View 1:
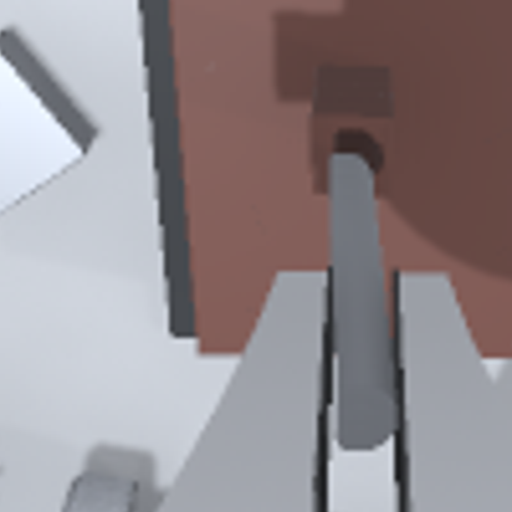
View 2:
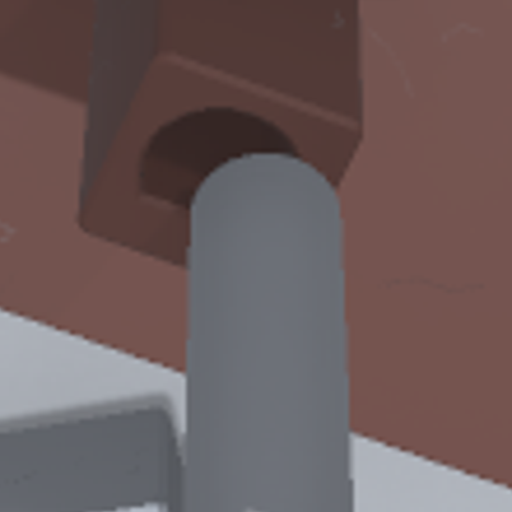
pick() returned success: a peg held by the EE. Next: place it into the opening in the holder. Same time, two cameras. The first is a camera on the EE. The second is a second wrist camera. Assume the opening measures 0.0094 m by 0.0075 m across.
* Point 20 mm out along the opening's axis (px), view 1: (351, 207)

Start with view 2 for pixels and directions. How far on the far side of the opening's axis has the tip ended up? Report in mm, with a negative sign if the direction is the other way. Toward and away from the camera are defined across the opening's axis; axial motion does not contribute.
2.4
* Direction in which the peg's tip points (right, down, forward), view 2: [-0.01, -0.39, 0.92]
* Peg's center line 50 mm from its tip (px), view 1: (353, 324)
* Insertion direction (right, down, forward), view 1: [-0.05, -0.56, 0.83]
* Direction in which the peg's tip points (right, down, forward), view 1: [-0.09, -0.55, 0.83]
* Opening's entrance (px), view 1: (352, 157)
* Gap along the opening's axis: 0.3 mm
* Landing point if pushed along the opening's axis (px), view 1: (345, 178)
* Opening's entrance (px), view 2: (219, 180)
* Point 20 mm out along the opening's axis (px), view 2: (214, 378)
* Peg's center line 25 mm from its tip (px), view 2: (268, 460)

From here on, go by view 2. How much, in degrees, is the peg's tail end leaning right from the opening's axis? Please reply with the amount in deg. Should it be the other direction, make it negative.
0
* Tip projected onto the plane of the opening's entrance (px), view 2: (265, 216)
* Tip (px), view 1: (345, 178)

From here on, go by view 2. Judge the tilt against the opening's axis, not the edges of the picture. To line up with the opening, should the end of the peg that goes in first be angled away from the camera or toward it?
toward
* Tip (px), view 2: (265, 219)

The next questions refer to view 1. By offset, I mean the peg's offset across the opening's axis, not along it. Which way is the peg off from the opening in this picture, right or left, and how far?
Left, 1.1 mm
